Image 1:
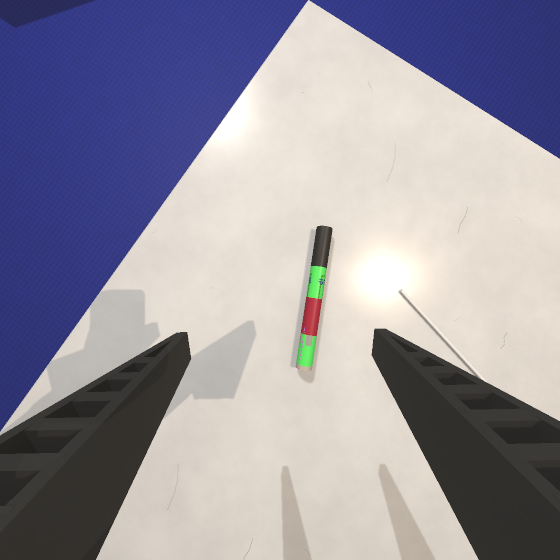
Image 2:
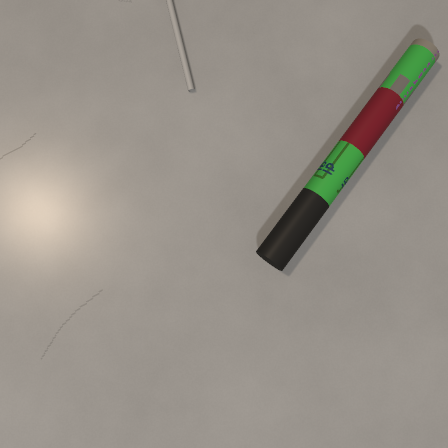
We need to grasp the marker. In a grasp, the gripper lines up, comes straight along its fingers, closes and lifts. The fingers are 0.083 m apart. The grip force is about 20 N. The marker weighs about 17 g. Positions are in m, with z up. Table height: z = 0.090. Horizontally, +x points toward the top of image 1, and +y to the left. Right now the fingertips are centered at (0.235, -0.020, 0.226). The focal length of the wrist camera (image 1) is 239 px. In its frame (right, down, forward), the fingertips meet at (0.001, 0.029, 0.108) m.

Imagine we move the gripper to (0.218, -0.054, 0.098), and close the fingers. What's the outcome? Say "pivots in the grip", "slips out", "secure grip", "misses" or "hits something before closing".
secure grip

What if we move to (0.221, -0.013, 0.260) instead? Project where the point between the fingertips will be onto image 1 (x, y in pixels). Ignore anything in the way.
(257, 410)

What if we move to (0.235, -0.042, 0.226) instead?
(330, 343)

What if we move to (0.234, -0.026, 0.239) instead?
(295, 352)

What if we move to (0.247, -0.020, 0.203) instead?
(280, 312)

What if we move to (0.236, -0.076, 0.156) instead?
(355, 321)

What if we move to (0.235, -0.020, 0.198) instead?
(280, 333)

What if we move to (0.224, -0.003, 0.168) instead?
(256, 341)

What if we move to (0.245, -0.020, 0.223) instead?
(281, 320)
